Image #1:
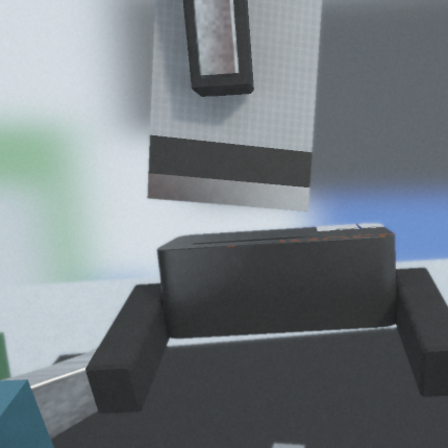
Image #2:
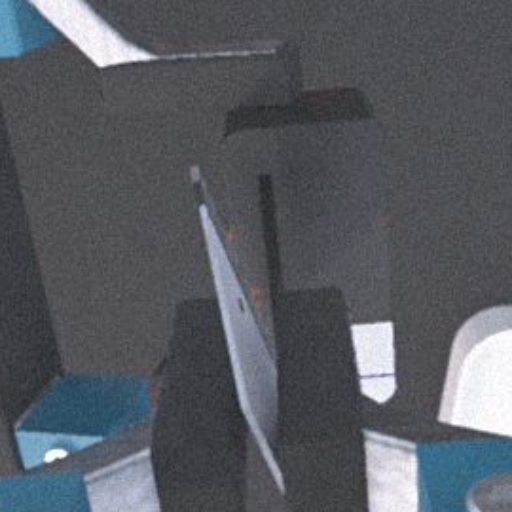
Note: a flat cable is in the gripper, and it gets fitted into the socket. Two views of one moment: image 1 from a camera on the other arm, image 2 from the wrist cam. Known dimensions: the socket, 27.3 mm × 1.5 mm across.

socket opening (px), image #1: x=269, y=239
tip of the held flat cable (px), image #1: x=230, y=205
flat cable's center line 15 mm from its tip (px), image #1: x=235, y=113
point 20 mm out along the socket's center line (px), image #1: x=260, y=122
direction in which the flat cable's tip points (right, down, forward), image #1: [-0.06, 0.99, 0.08]
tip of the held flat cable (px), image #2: x=233, y=257
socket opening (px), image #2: x=275, y=273
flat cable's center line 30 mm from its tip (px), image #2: x=272, y=414
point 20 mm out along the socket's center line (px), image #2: x=276, y=348
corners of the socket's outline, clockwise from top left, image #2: x=258, y=176, x=270, y=175, x=290, y=361, x=279, y=362
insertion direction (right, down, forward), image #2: [0.01, -0.45, 0.89]
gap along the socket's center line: 6.7 mm
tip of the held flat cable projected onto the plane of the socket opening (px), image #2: x=234, y=236
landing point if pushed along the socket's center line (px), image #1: x=233, y=245
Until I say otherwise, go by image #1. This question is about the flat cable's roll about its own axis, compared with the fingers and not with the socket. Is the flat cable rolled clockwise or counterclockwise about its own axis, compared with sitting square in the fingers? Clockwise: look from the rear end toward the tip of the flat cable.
counterclockwise
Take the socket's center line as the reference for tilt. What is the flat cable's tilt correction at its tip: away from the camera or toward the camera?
The tip needs 8° away from the camera.
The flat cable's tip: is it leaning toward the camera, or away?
toward
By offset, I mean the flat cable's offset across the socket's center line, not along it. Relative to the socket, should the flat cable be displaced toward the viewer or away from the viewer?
Away from the viewer
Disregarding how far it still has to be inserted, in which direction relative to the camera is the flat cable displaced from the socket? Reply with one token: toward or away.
toward
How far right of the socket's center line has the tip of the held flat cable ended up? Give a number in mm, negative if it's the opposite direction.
-6.2
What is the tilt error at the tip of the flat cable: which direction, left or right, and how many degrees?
Left, 8°
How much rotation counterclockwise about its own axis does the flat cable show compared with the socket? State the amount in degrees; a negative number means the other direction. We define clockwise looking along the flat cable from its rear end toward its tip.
14
